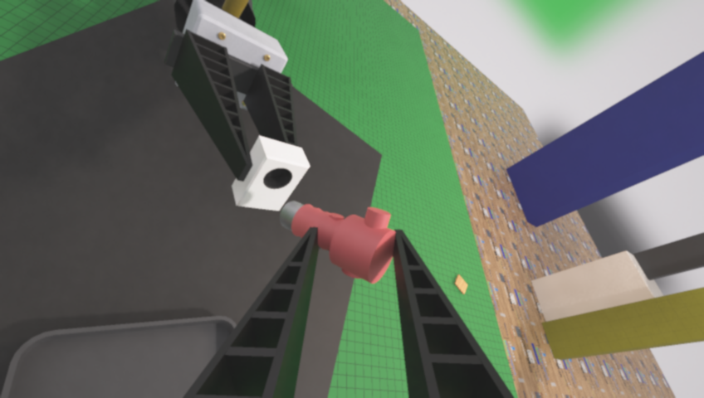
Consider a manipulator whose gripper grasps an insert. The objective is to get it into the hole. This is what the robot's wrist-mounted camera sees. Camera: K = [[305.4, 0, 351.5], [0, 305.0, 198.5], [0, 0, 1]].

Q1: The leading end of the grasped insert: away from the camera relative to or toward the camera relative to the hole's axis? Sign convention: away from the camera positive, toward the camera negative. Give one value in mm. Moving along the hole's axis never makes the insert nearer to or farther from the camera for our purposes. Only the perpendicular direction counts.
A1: 2

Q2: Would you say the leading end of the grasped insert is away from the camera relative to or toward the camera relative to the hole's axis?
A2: away

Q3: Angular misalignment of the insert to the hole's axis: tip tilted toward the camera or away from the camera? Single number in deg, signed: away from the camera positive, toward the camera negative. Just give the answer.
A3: 11

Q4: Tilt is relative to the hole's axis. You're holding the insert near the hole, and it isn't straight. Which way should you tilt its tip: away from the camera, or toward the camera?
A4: toward

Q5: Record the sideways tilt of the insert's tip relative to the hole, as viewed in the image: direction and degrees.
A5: Left, 34°

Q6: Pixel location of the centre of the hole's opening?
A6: (278, 178)

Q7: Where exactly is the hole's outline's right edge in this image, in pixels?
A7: (291, 174)

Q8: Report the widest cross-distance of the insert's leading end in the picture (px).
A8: 27 px

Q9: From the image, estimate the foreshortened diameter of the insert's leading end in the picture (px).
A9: 16 px

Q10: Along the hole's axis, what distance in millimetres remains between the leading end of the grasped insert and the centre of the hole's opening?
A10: 23 mm

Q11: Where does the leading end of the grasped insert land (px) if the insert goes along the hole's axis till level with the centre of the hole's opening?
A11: (277, 181)

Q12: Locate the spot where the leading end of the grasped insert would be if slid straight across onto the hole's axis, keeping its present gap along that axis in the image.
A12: (289, 211)
